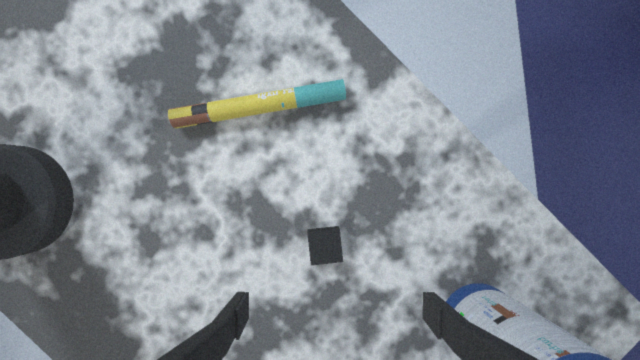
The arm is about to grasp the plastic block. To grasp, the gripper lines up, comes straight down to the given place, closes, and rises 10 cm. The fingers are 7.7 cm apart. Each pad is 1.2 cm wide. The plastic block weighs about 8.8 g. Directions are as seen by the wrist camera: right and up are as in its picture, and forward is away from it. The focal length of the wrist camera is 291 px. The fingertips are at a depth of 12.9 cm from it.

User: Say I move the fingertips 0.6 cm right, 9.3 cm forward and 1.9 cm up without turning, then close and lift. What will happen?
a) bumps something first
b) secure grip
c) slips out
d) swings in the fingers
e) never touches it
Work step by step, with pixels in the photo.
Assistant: Open fingertips: (286, 227) and (386, 227)
Their height above the table: 2.4 cm
Way in: clear.
Between the pads: nothing. They close 1.0 cm short of it.
Answer: e
